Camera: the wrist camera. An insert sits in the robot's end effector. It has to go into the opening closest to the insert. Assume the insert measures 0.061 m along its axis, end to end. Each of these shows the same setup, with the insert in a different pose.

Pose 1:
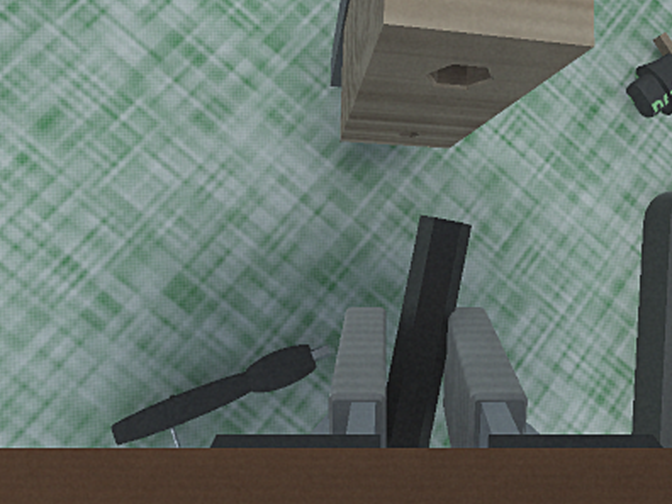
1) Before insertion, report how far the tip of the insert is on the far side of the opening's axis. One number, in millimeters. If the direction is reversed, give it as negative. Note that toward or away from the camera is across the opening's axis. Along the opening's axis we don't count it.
7.7

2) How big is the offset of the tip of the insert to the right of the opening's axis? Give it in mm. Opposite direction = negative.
-2.1

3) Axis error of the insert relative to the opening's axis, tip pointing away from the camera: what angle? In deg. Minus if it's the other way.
-3

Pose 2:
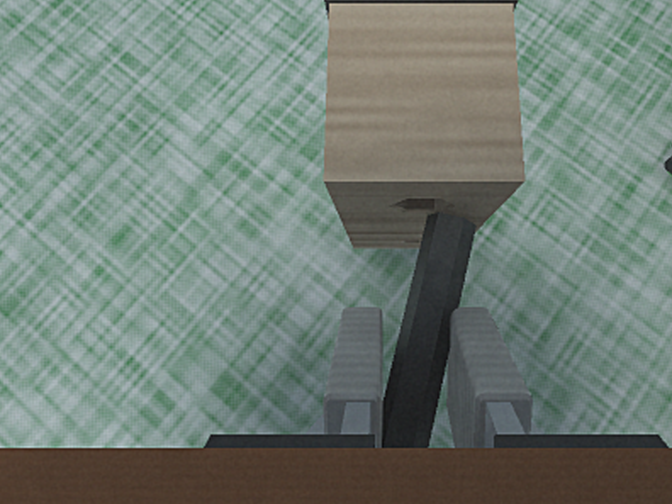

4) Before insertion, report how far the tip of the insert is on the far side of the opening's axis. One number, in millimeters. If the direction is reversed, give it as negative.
5.0

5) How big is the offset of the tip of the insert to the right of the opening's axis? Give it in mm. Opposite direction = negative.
5.1

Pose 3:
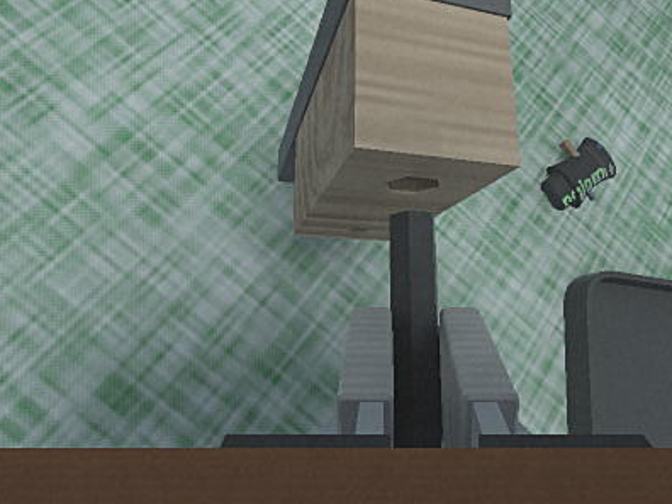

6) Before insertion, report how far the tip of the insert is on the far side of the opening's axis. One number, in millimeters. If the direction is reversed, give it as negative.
0.1

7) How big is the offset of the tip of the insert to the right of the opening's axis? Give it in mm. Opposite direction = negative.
-0.1

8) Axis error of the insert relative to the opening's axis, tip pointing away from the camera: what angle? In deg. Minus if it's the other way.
0

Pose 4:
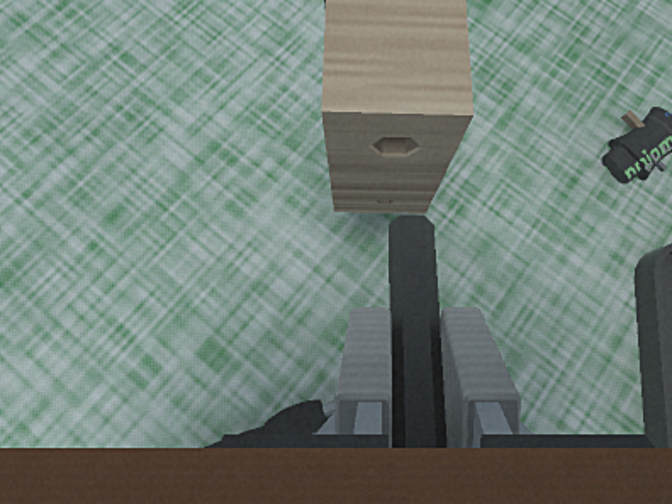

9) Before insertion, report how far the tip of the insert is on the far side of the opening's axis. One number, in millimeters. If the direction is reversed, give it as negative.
-4.0

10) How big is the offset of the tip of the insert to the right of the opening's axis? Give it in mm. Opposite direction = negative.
2.9

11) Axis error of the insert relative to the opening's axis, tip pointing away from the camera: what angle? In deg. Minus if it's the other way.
14

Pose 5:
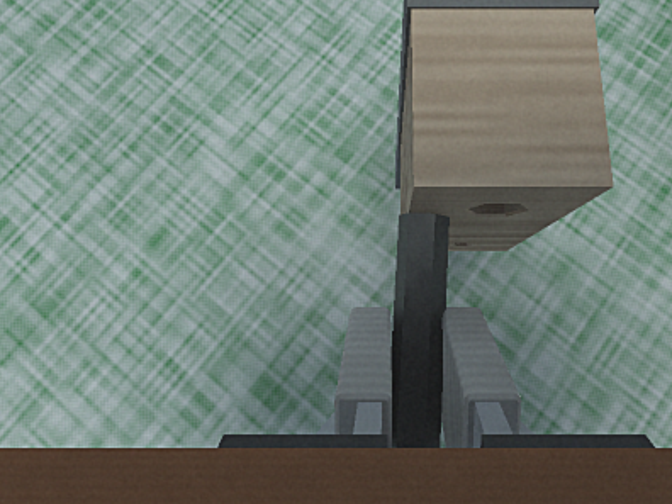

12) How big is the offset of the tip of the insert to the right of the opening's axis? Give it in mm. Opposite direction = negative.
-12.4

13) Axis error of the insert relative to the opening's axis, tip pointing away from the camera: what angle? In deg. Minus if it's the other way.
-5

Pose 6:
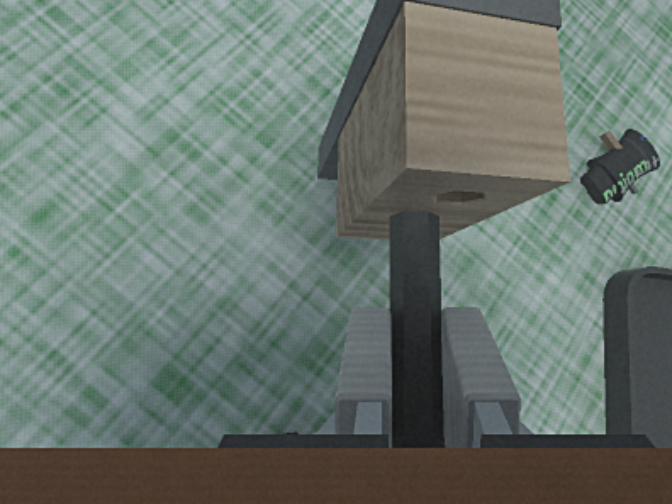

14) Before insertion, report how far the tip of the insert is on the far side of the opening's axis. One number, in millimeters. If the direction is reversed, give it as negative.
-3.6

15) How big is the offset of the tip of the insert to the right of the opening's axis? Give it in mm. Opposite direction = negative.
-8.1

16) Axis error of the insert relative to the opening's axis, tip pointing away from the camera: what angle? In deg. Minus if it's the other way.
0

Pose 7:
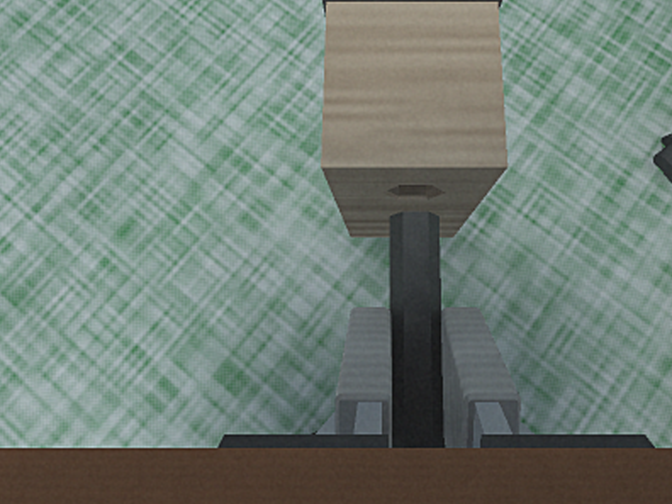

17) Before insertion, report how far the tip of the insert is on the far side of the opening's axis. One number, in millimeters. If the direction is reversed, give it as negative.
0.0

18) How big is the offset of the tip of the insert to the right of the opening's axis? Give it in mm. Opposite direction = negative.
0.0

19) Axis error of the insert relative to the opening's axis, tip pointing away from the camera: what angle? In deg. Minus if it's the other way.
0
